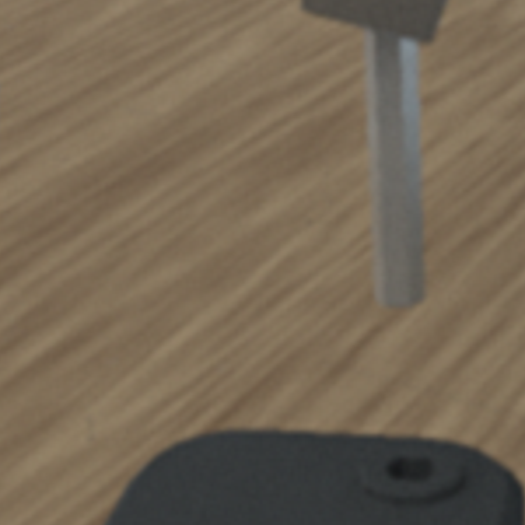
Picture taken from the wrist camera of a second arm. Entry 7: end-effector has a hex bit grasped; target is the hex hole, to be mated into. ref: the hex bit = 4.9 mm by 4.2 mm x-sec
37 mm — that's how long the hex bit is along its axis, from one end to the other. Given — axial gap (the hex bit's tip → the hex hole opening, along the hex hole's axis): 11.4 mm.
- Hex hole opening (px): (412,467)
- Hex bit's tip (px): (400,302)
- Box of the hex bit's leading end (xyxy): [375, 295, 424, 309]
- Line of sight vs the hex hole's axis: 61 degrees
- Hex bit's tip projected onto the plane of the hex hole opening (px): (404,409)
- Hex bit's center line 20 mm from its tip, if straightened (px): (391,101)
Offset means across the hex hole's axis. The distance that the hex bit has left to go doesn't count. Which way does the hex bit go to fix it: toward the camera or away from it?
Toward the camera, 11.5 mm.
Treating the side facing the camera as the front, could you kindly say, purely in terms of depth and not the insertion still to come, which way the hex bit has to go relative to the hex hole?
Toward the front
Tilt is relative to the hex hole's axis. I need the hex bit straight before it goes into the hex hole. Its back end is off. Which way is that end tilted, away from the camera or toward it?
Away from the camera.
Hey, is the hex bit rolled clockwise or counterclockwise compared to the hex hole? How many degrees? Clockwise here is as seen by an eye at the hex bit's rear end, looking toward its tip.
Hard to tell from this view: probably between 19 degrees clockwise and 13 degrees counterclockwise. I'd look again from closer, or from another side.
